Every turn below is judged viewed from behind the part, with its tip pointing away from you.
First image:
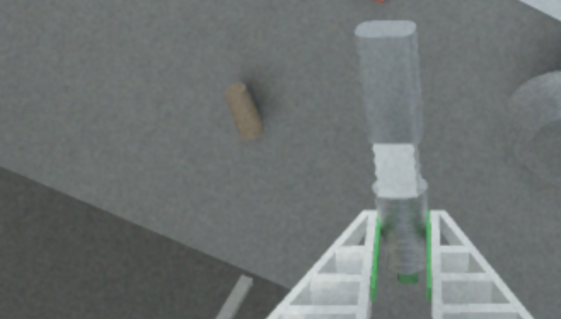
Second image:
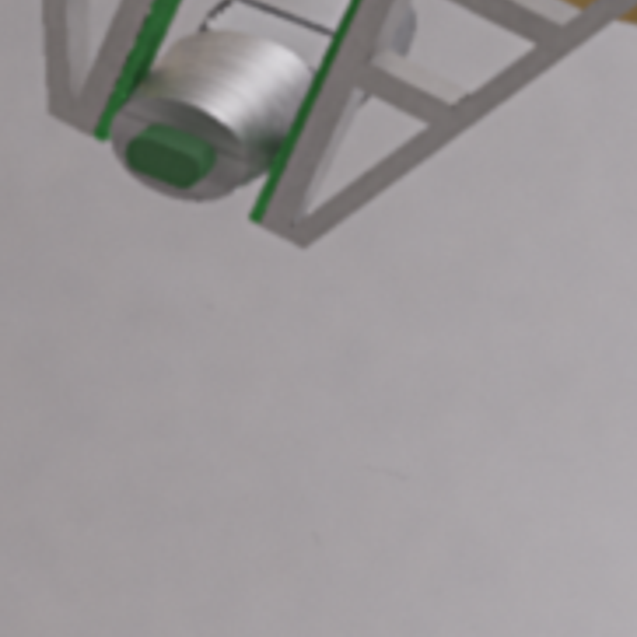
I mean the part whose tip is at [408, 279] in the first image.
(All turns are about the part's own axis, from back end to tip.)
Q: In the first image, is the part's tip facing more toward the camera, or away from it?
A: away

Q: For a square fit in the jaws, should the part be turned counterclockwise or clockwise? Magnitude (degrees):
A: 5° counterclockwise
